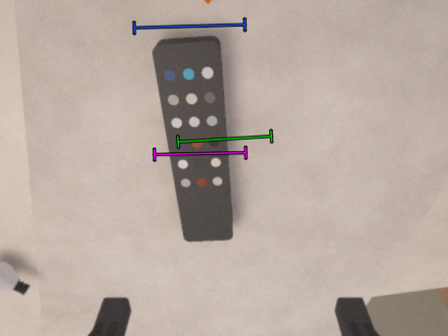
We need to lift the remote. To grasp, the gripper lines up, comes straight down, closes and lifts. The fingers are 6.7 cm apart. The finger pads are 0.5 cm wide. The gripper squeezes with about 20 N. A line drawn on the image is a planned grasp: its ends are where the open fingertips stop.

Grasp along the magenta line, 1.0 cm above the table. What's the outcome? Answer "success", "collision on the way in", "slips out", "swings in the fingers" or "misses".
success
